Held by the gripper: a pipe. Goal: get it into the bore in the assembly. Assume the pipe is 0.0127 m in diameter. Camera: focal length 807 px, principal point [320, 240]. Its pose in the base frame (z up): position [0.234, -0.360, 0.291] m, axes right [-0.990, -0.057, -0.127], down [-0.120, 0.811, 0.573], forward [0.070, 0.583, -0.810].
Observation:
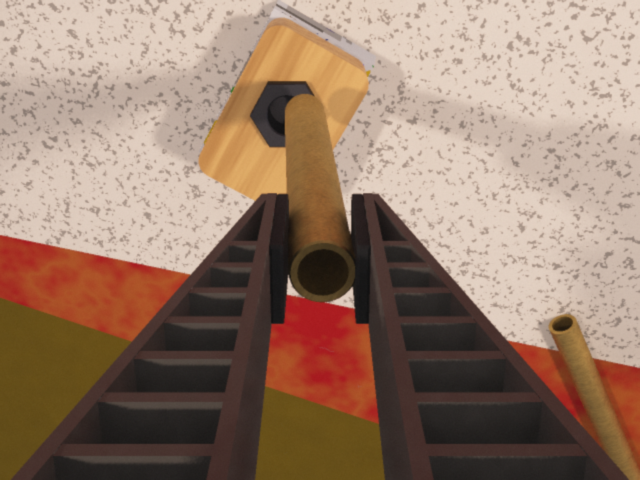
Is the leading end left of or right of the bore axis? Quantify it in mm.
6.6 mm right
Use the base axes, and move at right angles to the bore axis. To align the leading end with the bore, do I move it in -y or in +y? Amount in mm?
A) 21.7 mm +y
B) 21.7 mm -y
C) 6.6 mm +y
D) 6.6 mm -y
C
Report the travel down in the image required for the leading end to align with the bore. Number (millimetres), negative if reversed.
6.4
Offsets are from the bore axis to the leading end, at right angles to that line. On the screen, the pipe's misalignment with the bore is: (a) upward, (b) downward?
(a) upward
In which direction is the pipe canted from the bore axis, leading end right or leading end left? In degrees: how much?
3° left
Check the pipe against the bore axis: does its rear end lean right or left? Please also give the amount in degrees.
3° right
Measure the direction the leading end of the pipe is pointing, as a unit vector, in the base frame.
[0.16, 0.22, -0.96]
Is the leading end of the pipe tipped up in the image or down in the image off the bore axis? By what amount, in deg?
1° up
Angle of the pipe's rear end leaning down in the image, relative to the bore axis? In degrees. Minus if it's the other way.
1
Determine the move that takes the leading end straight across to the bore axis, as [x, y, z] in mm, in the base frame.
[6.0, 6.6, 2.3]
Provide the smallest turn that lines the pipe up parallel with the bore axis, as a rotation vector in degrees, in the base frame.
[1, 3, 1]
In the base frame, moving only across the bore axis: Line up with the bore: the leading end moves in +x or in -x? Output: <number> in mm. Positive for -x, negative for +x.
-6.0
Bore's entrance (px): [287, 116]
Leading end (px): [304, 113]
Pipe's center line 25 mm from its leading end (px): [307, 135]
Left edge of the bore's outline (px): [267, 116]
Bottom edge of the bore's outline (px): [287, 135]
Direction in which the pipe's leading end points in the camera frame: [-0.05, -0.39, 0.92]
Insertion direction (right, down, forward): [0.00, -0.38, 0.93]
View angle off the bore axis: 14°
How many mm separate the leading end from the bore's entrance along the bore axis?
Hard to tell when looking along the axis: roughly 11 to 40 mm. A look from the side would settle it.
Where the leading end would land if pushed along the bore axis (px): [306, 97]
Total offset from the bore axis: 9.2 mm
